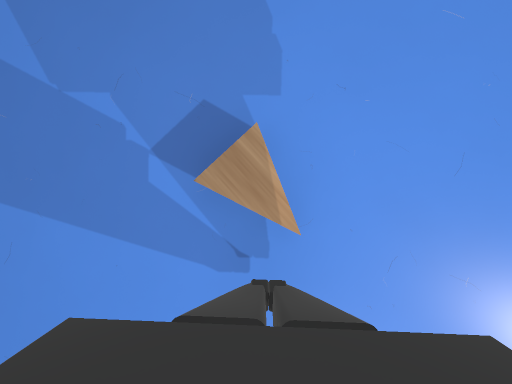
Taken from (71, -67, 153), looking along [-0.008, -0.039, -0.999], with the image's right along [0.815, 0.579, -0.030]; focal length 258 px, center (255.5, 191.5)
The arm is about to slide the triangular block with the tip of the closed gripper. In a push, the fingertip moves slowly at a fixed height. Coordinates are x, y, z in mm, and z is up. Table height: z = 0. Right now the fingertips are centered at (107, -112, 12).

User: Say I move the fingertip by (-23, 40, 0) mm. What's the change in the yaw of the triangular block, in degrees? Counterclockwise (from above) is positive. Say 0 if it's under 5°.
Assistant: 25

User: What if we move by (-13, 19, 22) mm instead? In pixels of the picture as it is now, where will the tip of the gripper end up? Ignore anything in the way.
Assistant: (269, 258)
